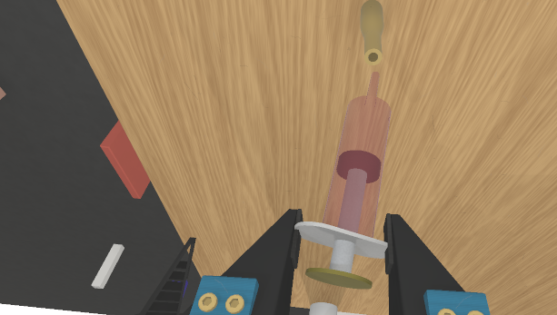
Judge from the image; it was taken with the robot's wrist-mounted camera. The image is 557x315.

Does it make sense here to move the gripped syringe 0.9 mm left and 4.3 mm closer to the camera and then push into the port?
No. That move goes the wrong way. Tilt the gripped syringe's rear end 9° right and 12° closer to the camera, pivoting on its tip. Shift the gripped syringe 0.9 mm left and 4.3 mm farther from the camera. Then slide it straight in.
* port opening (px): [373, 57]
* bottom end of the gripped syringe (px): [375, 74]
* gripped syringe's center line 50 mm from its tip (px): [360, 155]
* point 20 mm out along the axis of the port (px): [373, 76]
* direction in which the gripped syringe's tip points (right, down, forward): [0.20, -0.89, 0.42]
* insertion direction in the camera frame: [0.07, -0.78, 0.62]
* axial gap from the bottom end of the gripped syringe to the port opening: 25.1 mm
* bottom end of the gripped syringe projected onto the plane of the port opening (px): [374, 50]
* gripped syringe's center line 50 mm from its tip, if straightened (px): [378, 140]
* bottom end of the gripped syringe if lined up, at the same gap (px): [374, 81]
